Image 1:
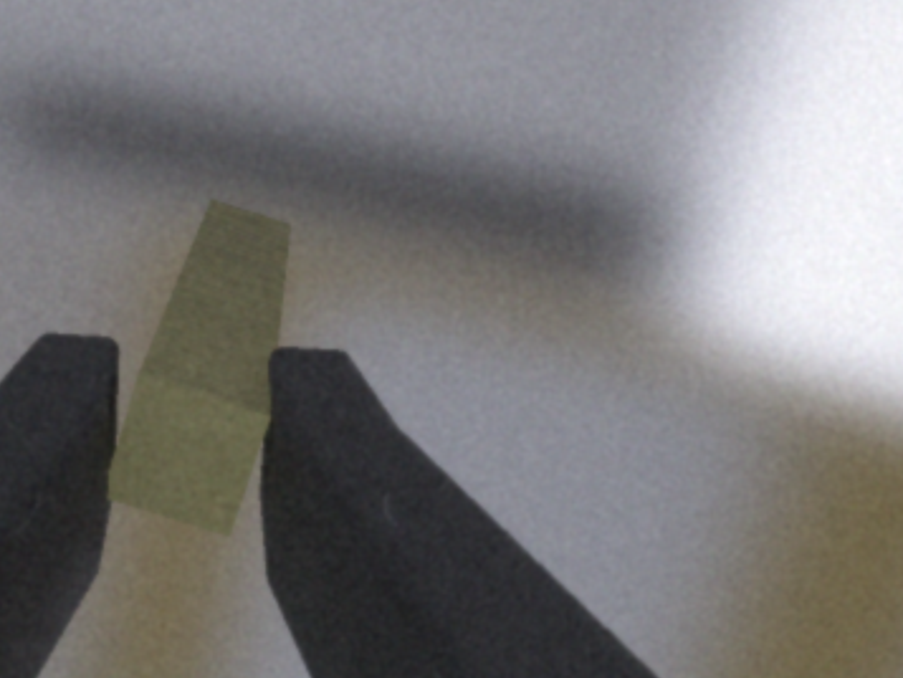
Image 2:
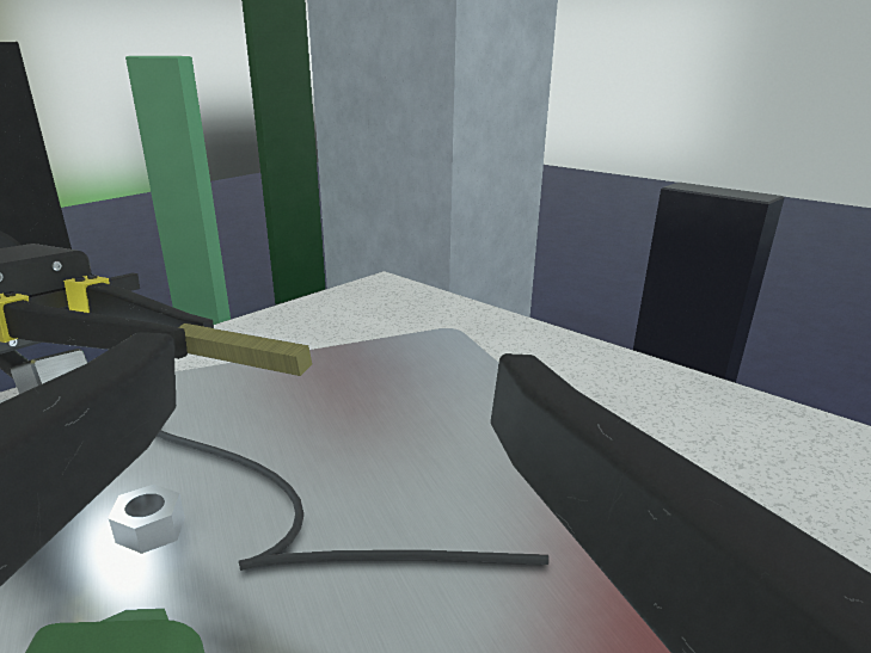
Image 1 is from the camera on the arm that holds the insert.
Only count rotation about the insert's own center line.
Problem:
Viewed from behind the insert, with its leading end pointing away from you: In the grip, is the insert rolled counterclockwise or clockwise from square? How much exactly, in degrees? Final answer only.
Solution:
clockwise, 14°
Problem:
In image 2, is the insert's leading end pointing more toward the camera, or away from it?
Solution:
toward
